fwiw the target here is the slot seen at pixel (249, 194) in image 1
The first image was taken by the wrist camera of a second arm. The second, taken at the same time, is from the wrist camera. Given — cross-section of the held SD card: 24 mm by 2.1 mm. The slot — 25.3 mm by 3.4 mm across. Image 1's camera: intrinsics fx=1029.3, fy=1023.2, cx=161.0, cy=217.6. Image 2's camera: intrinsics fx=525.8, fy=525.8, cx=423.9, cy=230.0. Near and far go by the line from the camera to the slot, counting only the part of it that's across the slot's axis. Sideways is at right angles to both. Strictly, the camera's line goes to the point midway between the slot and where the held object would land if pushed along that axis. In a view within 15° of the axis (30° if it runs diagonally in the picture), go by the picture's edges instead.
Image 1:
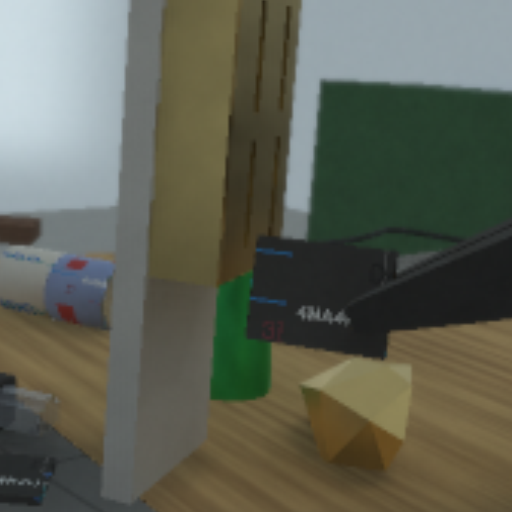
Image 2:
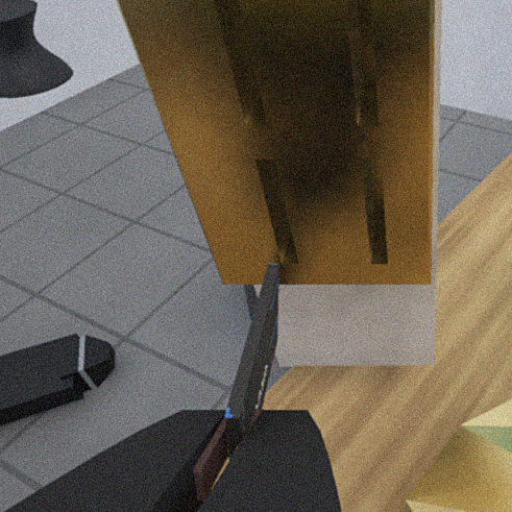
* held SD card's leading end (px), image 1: [252, 286]
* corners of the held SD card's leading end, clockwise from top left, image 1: [257, 234], [259, 235], [247, 337], [244, 338]
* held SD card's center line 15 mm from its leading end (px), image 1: [315, 295]
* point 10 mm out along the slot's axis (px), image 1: [291, 199]
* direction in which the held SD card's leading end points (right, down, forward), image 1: [-0.92, -0.11, 0.38]
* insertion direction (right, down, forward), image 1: [-0.91, -0.12, 0.40]
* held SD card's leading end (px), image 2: [273, 304]
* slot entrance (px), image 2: [278, 216]
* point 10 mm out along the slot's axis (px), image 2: [266, 254]
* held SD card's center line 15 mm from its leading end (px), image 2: [257, 366]
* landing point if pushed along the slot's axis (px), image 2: [277, 290]
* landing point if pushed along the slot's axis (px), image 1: [236, 283]
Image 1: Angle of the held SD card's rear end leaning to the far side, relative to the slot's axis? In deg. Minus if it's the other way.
1
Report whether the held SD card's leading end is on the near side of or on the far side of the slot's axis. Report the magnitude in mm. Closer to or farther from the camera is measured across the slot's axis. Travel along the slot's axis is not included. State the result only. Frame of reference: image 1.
0.2 mm to the near side
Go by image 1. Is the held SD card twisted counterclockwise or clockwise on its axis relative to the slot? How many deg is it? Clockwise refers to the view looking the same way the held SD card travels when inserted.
11° clockwise
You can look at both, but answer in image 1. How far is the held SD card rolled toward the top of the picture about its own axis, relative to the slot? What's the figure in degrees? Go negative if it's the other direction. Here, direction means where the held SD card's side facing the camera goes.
11
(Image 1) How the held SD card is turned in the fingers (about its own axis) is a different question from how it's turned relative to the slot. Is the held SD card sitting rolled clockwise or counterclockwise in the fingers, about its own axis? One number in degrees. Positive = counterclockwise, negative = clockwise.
-11
